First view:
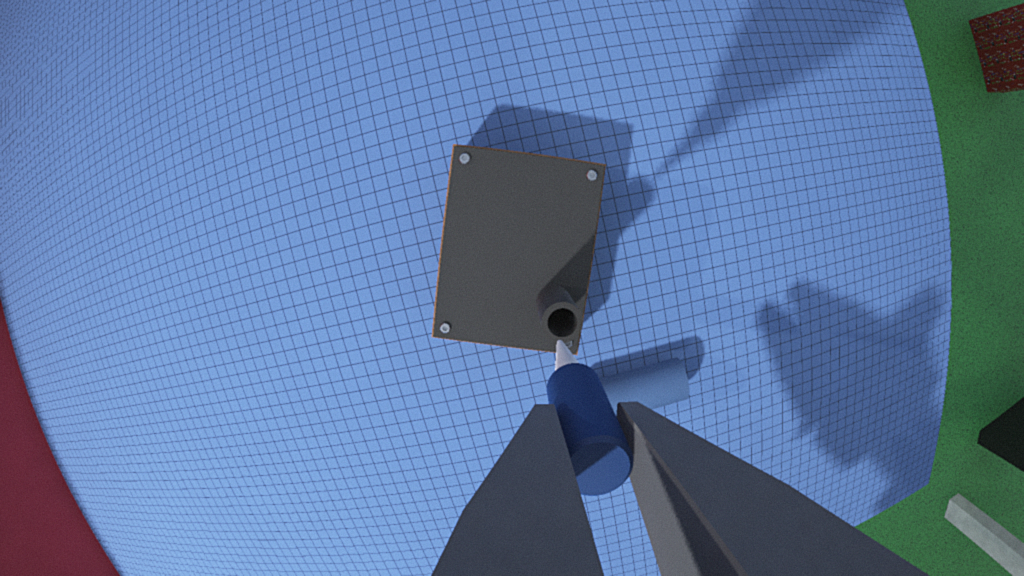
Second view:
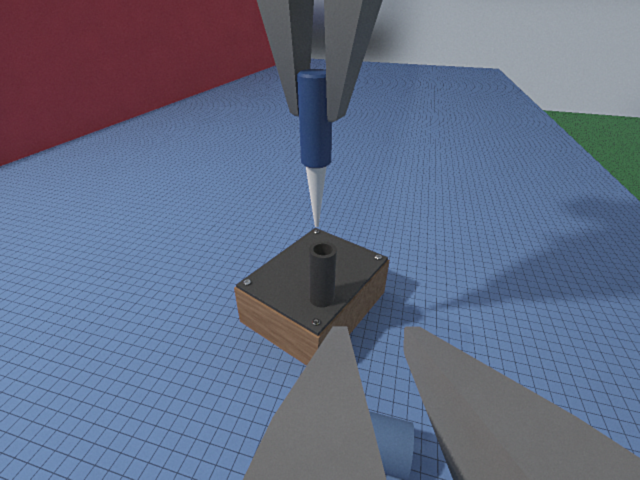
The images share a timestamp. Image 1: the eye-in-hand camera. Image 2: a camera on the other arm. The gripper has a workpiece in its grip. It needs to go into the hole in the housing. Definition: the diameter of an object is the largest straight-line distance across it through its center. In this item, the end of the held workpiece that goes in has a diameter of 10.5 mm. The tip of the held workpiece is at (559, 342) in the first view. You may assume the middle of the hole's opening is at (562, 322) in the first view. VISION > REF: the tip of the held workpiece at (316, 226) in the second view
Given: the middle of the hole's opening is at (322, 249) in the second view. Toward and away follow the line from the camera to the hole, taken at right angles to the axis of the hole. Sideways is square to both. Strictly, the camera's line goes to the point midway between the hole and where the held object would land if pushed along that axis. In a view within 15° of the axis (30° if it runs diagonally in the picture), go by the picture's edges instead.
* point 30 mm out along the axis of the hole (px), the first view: (572, 345)
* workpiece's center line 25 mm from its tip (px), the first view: (568, 370)
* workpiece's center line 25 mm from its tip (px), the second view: (316, 185)
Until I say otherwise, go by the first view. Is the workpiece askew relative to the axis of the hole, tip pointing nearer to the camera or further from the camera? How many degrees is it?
2° nearer
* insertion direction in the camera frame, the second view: [-0.02, 0.82, 0.57]
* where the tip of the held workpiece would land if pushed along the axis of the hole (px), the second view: (316, 250)
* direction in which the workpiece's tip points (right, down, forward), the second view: [0.00, 0.80, 0.60]
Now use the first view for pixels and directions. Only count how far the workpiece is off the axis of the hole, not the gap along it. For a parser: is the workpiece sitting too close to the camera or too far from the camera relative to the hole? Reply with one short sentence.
It is too far from the camera.
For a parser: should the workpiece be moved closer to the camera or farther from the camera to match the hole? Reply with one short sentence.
It should be moved closer to the camera.
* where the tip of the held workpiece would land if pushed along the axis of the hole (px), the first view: (555, 330)
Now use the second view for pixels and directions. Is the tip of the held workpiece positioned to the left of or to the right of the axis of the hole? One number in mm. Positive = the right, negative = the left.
-4
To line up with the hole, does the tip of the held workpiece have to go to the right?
yes
